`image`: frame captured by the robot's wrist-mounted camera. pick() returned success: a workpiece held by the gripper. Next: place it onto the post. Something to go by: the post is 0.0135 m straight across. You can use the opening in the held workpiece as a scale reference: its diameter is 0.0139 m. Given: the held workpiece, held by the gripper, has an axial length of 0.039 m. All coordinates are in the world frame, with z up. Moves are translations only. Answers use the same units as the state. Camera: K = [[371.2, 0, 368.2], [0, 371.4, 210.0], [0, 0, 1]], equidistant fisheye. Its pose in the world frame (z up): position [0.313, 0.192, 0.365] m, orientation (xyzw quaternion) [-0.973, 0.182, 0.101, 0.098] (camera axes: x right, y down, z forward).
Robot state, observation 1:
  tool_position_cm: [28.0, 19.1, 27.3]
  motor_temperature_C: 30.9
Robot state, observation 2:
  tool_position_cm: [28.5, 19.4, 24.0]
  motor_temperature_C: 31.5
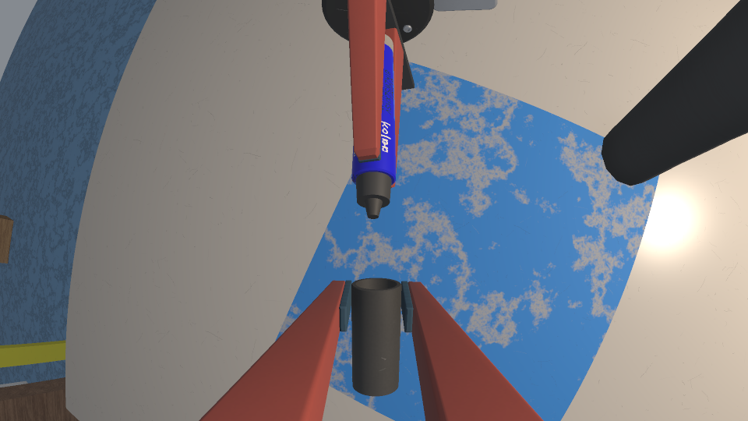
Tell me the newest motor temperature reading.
31.5 C
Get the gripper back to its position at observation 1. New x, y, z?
[28.0, 19.1, 27.3]
